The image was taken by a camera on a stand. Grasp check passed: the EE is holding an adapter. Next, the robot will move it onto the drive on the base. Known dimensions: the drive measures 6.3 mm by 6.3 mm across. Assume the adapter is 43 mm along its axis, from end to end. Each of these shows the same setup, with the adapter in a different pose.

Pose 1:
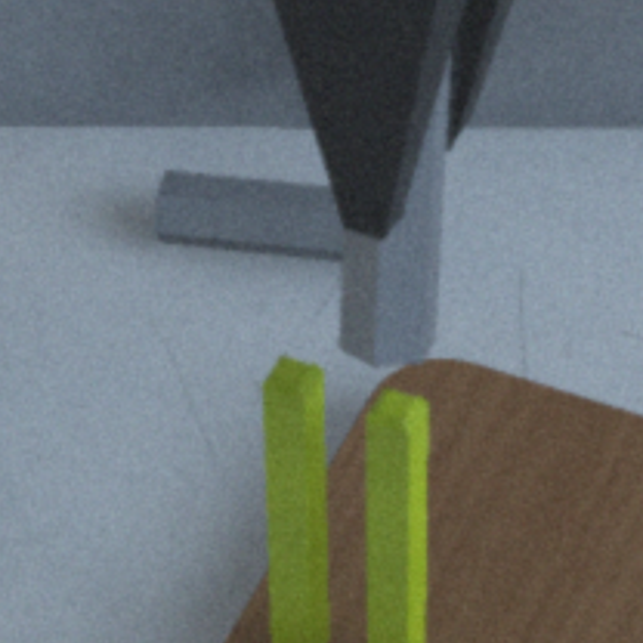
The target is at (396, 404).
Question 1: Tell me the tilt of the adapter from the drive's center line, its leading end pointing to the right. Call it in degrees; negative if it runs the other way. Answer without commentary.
-3
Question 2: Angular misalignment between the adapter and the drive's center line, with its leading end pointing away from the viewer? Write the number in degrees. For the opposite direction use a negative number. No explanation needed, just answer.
-19
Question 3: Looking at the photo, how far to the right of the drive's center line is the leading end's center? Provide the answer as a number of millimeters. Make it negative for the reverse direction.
-1.2
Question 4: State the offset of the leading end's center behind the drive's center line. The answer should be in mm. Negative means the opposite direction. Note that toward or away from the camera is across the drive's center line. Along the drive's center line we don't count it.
0.5

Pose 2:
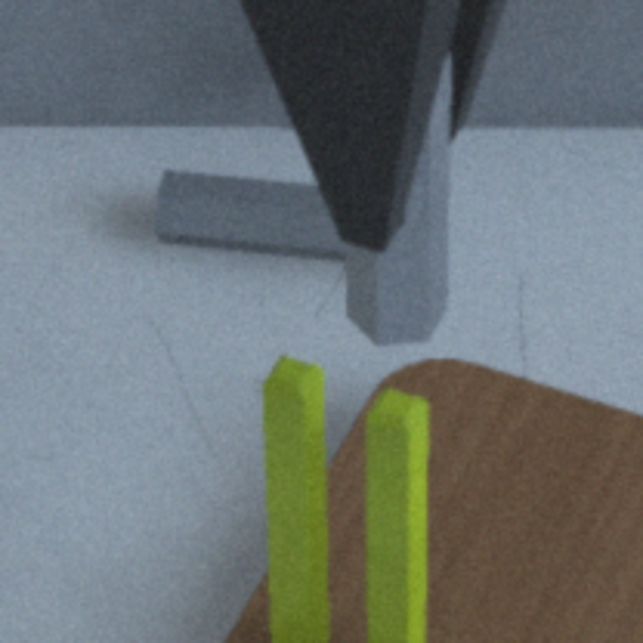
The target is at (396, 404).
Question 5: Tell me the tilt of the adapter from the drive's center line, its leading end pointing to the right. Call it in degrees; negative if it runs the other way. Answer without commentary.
0
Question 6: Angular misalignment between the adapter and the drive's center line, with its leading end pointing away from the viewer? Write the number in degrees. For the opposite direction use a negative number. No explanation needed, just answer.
0
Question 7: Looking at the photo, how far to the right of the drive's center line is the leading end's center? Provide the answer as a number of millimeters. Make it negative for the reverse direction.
0.0
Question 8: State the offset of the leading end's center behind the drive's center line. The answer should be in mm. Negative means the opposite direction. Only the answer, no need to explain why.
0.0

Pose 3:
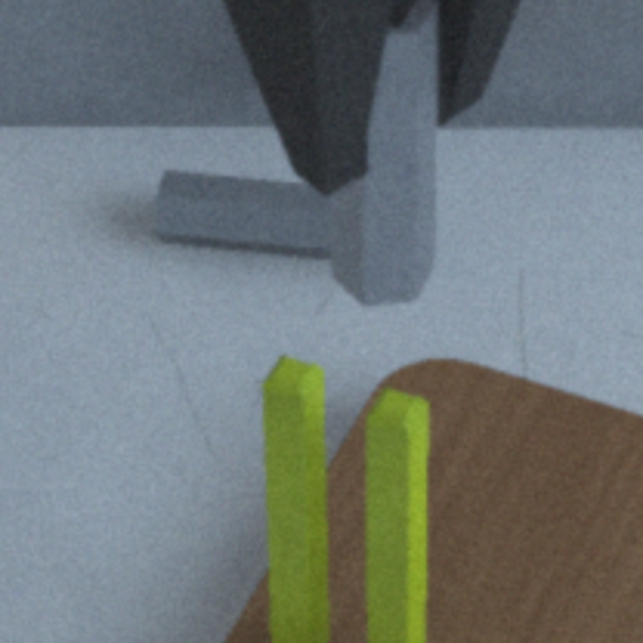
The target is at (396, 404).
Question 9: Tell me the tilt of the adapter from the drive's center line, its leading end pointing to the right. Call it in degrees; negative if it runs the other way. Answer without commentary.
0
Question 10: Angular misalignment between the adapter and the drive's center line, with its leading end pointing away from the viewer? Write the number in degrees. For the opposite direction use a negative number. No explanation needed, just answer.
0
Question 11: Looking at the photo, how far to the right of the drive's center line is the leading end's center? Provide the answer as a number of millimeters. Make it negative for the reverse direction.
-1.7
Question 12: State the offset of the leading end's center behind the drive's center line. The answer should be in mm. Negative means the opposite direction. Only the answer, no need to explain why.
-4.3

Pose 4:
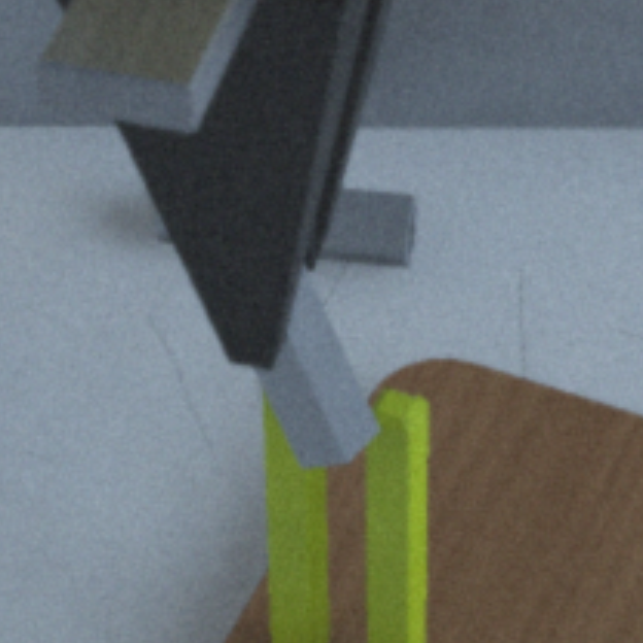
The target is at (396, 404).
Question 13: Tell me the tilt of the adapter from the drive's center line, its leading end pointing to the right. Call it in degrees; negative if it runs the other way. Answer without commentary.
19
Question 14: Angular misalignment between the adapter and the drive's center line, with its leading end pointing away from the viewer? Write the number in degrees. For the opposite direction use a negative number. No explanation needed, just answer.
-8
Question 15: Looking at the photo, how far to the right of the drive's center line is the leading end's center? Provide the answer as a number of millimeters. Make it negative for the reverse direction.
-7.9
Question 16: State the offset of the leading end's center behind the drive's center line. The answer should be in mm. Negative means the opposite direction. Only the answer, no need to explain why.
-7.7
